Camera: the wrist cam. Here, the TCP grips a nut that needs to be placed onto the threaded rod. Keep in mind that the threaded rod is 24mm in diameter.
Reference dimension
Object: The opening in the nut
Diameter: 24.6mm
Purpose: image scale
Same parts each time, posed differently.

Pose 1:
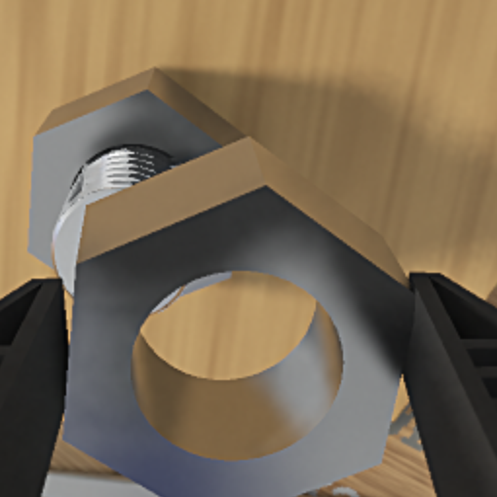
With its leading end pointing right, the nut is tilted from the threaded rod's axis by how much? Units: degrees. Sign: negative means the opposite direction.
-4.4
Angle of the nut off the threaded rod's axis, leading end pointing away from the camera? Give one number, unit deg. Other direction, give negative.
0.9
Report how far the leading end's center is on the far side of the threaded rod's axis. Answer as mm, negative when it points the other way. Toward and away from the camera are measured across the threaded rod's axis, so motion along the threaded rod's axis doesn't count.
-8.7
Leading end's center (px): x=225, y=298
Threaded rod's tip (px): x=121, y=257

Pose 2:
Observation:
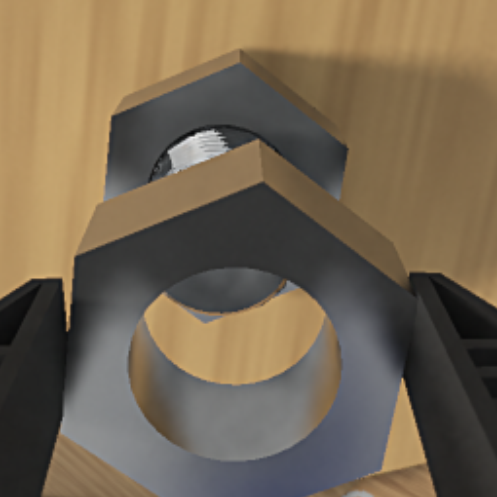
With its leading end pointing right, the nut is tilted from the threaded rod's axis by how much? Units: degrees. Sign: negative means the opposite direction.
-0.2
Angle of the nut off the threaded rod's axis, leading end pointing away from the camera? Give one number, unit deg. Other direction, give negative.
-1.6
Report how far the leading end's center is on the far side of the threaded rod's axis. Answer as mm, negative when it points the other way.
4.8
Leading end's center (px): x=234, y=302
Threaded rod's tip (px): x=219, y=241

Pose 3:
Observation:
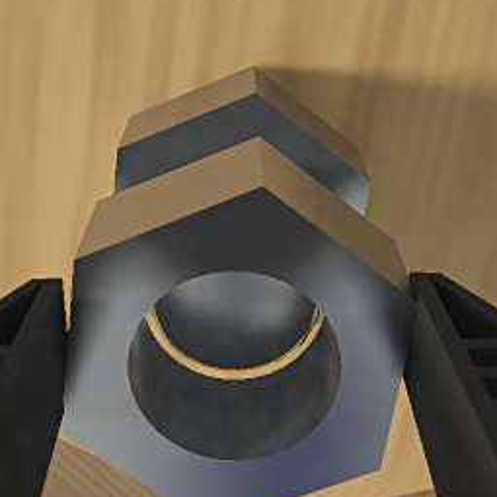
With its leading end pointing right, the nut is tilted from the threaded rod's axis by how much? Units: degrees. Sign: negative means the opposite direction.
0.0
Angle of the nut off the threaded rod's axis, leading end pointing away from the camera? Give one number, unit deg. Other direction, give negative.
0.0
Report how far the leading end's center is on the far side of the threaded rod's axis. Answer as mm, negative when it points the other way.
0.0
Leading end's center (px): x=234, y=298
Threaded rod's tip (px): x=234, y=297

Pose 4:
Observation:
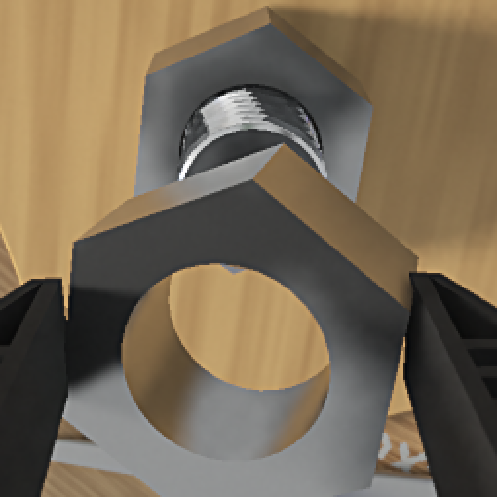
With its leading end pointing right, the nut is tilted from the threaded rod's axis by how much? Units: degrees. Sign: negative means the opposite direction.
11.8
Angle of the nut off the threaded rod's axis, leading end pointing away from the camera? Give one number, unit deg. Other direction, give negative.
4.8
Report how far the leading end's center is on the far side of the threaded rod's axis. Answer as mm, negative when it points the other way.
7.4
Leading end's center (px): x=257, y=306
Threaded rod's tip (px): x=253, y=200

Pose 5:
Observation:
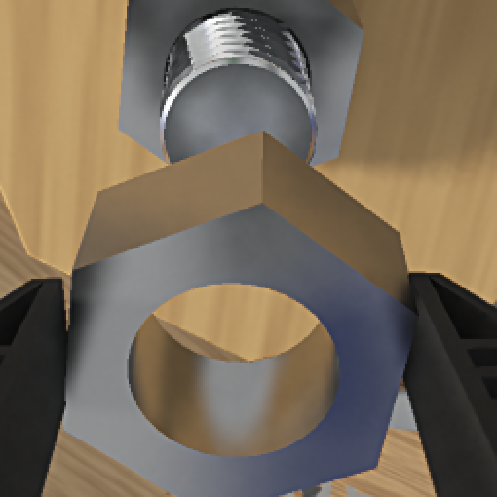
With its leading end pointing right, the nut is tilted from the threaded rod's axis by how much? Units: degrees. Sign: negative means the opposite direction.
1.7
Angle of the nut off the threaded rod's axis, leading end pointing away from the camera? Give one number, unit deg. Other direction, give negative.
0.1
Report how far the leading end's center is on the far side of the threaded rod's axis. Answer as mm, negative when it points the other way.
11.2
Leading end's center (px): x=237, y=285
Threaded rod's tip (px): x=238, y=136

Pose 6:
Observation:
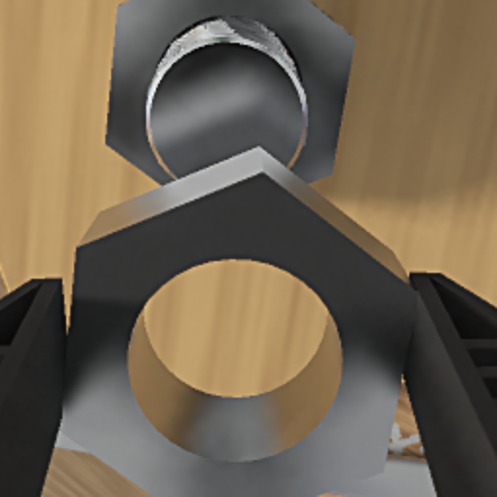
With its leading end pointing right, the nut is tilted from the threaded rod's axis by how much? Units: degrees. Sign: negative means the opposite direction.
0.1
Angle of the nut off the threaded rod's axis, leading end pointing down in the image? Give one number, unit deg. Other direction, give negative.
4.5
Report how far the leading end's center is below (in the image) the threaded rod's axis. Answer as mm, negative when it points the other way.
22.0
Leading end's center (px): x=235, y=311
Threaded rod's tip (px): x=226, y=121
